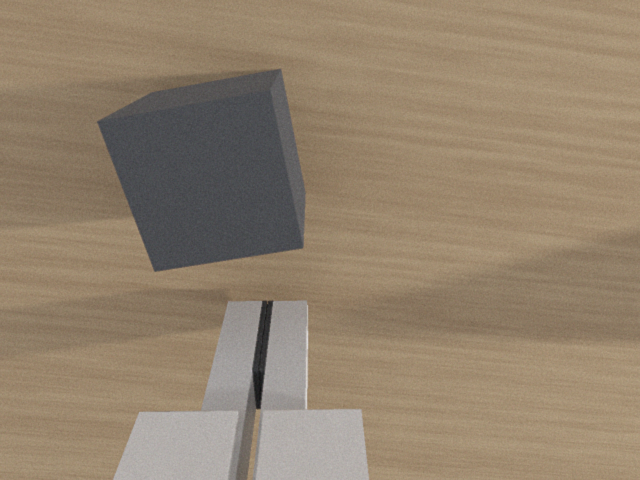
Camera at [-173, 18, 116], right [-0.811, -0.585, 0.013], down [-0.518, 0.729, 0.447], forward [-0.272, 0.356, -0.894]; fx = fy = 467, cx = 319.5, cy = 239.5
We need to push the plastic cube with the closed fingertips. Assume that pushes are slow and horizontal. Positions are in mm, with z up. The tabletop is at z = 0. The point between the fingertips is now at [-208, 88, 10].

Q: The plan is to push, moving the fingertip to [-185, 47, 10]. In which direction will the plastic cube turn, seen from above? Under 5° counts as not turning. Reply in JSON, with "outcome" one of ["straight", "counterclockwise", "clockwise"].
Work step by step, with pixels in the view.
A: The push goes from [269, 318] to [283, 156].
In the view, it goes mostly up.
The center of mass is at [221, 164]. Projected to the push's height, it's at [226, 156].
The push's line passes right of the center of mass.
Pushing up, right of the center of mass, turns it counterclockwise.
Answer: {"outcome": "counterclockwise"}
